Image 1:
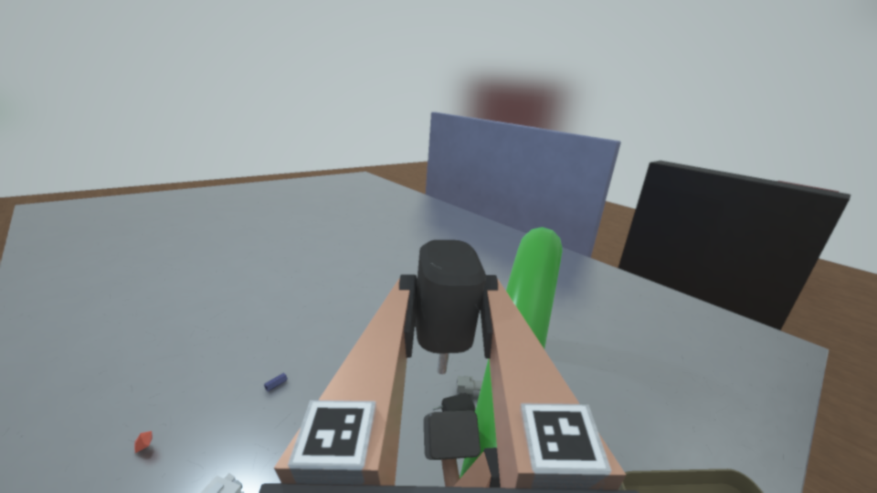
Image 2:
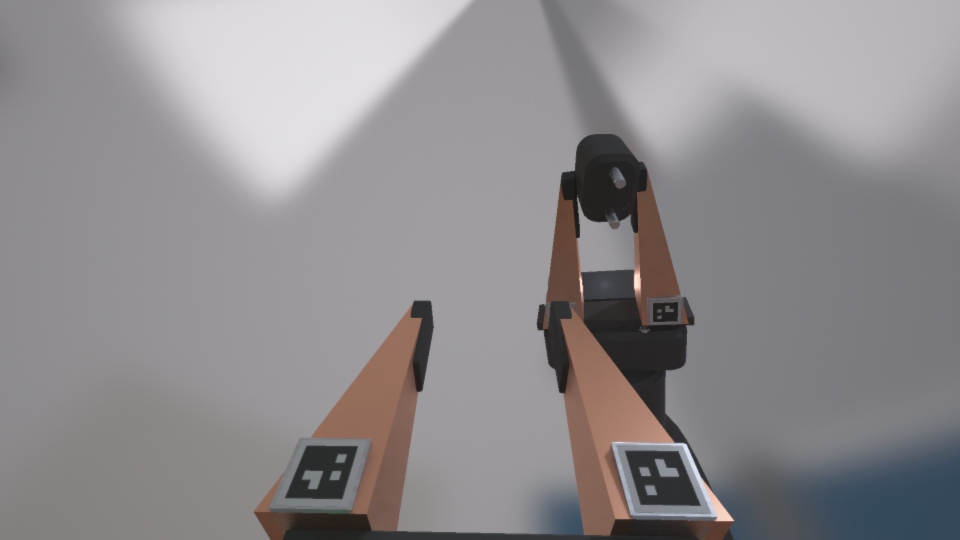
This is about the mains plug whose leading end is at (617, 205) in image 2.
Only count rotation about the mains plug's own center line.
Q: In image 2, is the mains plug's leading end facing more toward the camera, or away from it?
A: Toward
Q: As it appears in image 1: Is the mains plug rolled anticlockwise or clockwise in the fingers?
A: Anticlockwise
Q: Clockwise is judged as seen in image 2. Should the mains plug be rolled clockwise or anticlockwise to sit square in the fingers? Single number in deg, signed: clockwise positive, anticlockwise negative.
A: -9
